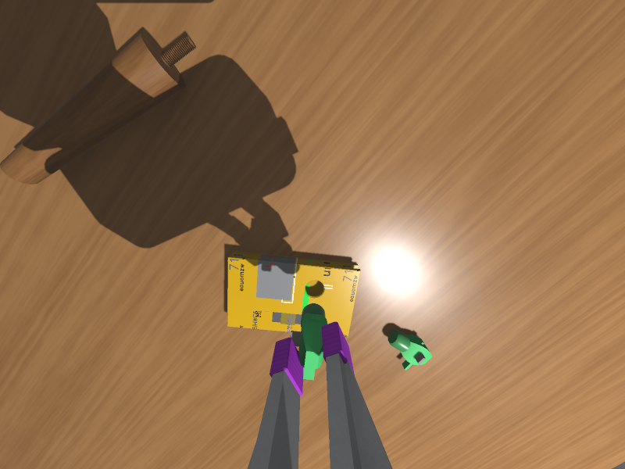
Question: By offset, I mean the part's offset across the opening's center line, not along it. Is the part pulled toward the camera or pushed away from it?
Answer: pulled
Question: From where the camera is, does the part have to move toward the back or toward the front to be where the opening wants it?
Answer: back
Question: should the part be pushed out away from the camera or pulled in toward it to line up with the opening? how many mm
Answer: pushed out away from the camera, 2 mm
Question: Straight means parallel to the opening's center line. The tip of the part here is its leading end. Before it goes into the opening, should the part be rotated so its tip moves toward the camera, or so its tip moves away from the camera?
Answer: It should be rotated so its tip moves toward the camera.
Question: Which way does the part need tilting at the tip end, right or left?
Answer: Left
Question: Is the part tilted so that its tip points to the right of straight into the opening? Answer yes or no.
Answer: yes
